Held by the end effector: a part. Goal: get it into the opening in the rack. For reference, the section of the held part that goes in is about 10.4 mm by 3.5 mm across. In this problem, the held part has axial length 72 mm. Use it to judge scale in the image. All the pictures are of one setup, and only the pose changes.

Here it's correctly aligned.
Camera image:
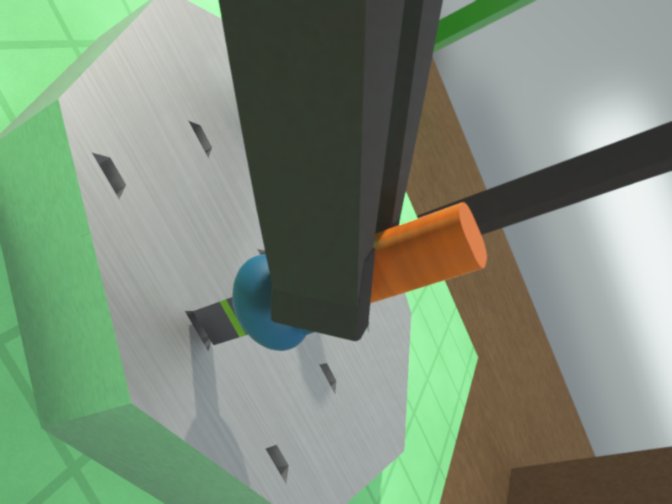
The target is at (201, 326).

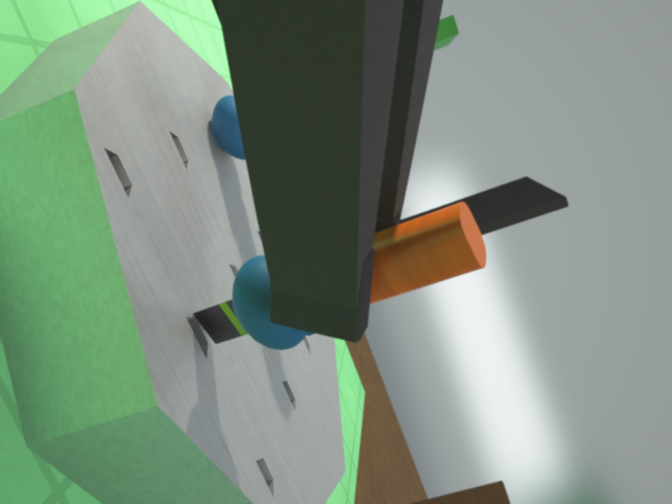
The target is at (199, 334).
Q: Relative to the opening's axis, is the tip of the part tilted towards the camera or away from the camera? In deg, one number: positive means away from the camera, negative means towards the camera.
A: 17
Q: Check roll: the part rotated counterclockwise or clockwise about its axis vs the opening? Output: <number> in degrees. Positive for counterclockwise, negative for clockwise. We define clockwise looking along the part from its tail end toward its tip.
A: 9
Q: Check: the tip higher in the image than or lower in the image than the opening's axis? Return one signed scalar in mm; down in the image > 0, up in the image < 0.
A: -1.7
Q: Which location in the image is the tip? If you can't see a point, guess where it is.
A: (206, 325)

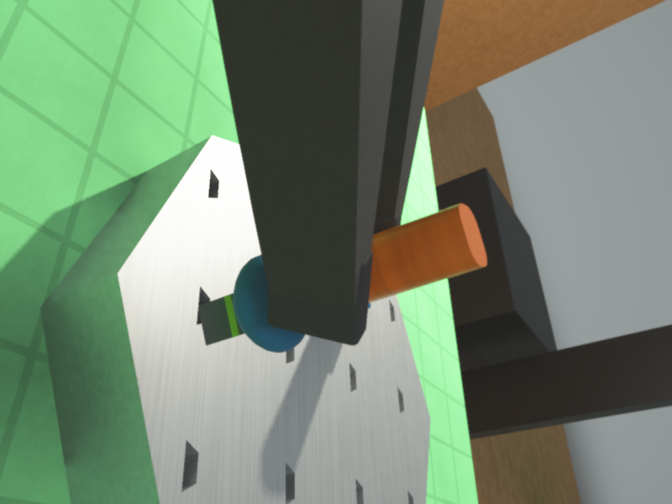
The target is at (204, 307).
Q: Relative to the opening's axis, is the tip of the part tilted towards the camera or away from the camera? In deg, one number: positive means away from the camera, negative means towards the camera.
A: 0
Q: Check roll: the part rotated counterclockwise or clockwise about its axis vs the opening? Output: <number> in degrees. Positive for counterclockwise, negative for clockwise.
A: 22
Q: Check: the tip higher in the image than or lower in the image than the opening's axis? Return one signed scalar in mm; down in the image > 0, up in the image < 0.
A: 4.8
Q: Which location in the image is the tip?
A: (206, 325)

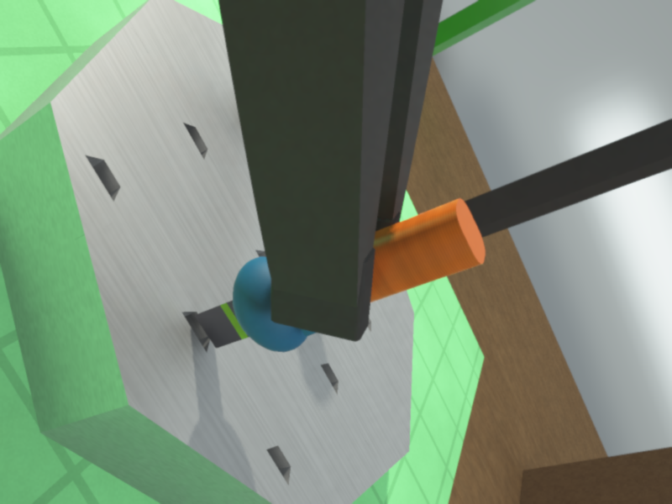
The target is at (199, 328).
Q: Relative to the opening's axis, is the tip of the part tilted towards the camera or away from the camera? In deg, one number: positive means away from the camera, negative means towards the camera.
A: 0
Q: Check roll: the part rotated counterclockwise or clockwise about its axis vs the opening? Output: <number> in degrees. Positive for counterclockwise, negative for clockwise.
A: 3
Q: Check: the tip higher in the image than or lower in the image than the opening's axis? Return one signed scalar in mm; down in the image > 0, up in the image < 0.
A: 0.9
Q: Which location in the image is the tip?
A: (208, 328)

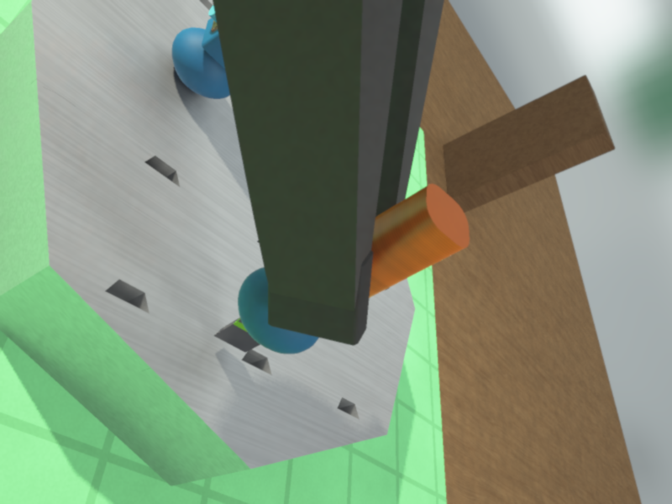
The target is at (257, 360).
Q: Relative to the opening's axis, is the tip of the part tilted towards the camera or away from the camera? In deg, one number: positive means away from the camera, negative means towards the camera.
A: 7
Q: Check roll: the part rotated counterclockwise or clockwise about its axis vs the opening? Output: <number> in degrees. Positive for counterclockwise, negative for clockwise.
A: -7
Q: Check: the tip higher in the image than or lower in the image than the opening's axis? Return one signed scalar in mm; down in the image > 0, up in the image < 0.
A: -8.1
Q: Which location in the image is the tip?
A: (230, 338)

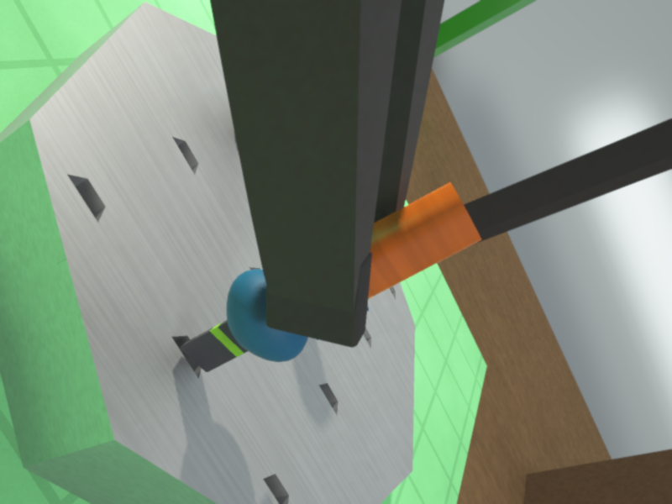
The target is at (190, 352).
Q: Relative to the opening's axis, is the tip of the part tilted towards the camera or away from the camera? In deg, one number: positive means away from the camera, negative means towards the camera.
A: -14
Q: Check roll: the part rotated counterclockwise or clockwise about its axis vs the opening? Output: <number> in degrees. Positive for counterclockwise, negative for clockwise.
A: 23
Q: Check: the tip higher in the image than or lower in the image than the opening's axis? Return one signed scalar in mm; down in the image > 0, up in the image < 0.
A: 0.8
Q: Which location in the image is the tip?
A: (193, 355)

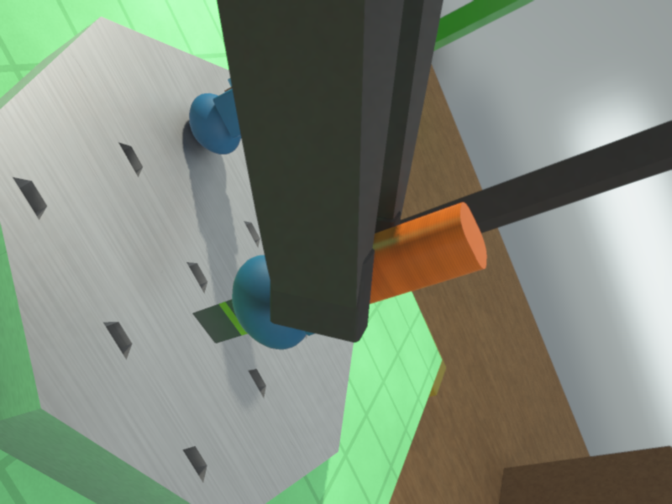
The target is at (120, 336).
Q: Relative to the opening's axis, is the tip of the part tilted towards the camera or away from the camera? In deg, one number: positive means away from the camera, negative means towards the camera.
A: 0
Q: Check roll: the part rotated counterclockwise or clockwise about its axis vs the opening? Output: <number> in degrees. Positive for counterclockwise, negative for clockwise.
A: 10
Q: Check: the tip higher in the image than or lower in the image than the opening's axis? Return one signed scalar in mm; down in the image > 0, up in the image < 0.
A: 4.3
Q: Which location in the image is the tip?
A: (206, 324)

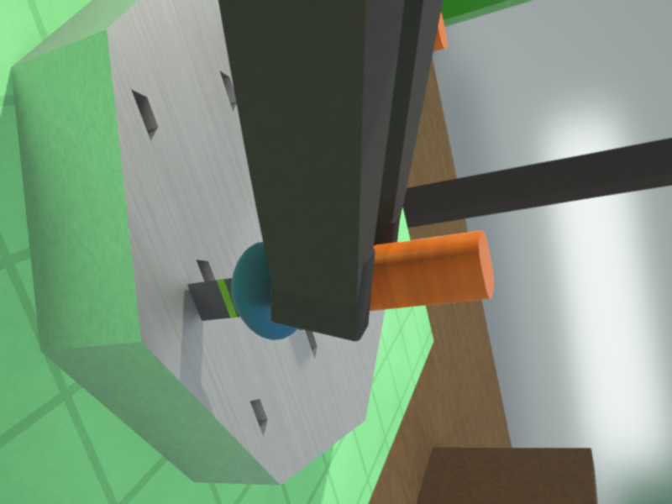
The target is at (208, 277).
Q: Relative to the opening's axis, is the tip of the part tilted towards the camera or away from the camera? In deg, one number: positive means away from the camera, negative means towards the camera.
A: 0
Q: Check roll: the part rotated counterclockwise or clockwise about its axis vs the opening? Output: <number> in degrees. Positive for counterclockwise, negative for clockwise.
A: 0
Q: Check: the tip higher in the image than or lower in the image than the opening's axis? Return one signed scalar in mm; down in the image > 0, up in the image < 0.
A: 5.3
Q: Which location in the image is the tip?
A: (197, 299)
